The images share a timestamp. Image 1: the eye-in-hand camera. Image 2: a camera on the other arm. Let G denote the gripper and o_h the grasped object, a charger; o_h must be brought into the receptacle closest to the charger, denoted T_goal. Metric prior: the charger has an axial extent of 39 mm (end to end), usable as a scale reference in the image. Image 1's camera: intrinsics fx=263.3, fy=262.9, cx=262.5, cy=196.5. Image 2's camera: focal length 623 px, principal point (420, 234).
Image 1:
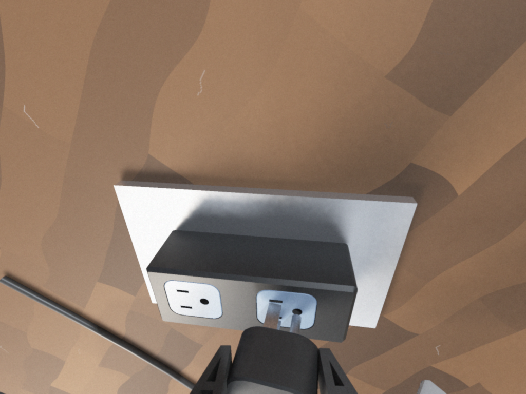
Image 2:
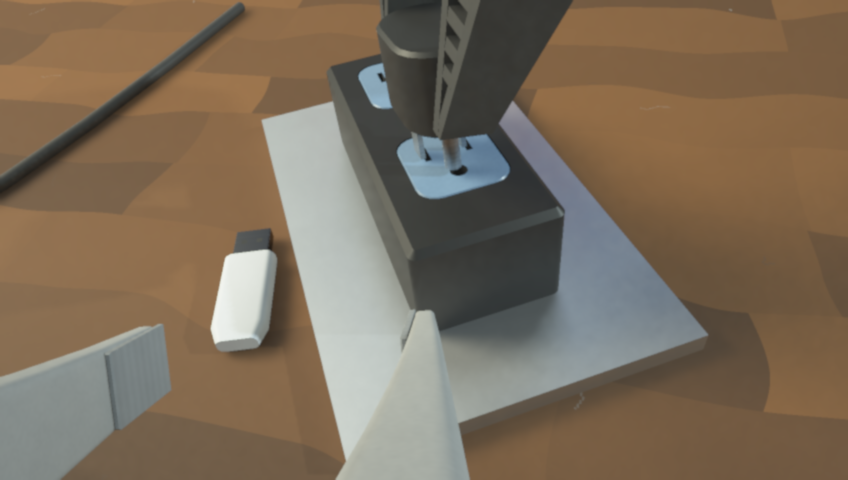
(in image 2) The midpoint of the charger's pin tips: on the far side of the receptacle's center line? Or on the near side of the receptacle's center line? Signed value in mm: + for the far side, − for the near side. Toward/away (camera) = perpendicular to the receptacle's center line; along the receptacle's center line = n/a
0
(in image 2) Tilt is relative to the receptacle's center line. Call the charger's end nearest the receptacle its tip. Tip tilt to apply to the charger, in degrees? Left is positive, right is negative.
+2°
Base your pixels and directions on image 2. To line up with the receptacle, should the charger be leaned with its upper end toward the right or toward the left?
Its upper end should be leaned toward the right.
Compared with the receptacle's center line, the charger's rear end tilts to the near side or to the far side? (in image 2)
Far side
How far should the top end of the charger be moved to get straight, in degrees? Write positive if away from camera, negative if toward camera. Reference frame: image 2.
-6°
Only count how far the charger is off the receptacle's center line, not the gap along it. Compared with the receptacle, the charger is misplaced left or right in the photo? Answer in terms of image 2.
Left
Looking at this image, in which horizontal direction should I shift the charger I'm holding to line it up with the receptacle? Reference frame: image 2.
To the right.
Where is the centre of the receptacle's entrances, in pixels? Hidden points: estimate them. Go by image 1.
(285, 310)
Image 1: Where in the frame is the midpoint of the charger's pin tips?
(285, 314)
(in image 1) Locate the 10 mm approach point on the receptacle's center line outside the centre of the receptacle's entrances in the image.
(284, 328)
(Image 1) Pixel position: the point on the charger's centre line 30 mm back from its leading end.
(273, 376)
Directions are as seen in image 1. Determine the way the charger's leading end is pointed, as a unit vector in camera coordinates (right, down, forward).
[0.23, -0.50, 0.84]
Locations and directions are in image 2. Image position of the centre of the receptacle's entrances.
(451, 158)
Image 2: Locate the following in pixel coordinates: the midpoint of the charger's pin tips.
(446, 157)
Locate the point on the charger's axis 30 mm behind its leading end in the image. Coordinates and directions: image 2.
(433, 58)
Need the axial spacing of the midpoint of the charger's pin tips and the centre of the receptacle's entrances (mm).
1 mm
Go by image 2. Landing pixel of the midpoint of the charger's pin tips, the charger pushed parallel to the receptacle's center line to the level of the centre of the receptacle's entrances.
(446, 159)
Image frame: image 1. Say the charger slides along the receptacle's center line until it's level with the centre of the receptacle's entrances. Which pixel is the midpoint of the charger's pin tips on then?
(285, 312)
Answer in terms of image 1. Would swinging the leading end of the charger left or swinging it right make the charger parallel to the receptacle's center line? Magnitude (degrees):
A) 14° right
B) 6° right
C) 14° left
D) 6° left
D
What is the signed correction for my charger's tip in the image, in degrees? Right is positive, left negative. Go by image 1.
-6°
